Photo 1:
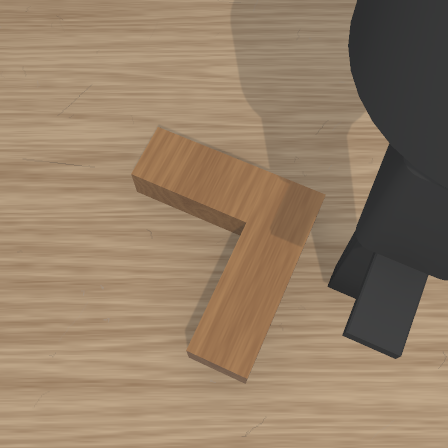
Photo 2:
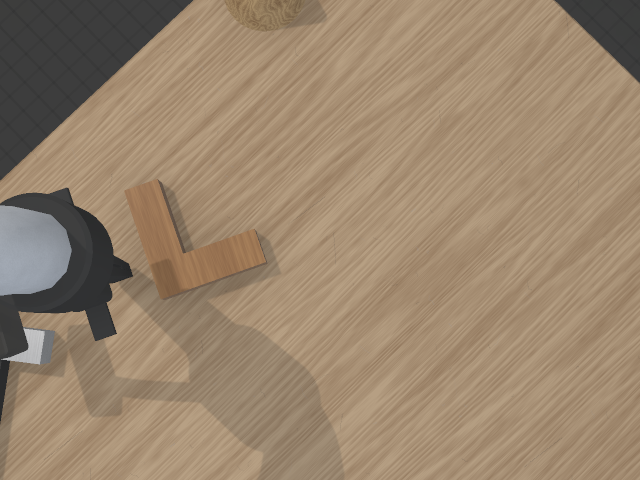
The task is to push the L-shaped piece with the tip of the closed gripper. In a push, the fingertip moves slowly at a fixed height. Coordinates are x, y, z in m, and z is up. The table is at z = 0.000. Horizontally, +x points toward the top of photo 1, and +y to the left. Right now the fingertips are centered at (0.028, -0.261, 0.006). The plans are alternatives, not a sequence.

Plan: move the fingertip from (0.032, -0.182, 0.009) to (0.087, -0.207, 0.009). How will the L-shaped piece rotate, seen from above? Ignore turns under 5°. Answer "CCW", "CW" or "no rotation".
CW

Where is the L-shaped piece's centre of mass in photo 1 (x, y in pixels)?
(235, 237)

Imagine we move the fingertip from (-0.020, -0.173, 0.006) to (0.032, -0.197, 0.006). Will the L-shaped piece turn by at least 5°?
No

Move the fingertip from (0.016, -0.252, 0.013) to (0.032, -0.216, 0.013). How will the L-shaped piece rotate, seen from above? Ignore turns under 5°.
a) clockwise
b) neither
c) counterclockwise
a

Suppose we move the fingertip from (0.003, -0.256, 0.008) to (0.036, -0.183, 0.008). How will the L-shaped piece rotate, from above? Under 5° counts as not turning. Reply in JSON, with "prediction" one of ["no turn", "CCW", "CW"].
{"prediction": "CW"}

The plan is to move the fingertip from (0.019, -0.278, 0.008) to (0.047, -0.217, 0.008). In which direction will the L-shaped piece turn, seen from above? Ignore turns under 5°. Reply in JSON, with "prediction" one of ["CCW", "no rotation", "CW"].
{"prediction": "no rotation"}

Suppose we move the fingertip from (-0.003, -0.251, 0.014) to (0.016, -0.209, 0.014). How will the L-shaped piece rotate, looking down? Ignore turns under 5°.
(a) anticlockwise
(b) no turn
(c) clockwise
c

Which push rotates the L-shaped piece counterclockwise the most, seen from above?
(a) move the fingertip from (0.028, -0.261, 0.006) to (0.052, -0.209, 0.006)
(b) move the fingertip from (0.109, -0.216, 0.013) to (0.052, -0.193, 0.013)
(b)

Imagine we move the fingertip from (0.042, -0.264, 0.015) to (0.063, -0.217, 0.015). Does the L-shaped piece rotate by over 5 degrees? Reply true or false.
true

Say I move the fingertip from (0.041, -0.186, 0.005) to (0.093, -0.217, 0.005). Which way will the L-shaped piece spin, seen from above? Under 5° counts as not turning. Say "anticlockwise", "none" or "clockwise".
clockwise

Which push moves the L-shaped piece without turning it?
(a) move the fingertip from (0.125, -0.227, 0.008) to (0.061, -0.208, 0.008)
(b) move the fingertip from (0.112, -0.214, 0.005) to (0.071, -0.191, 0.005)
(a)
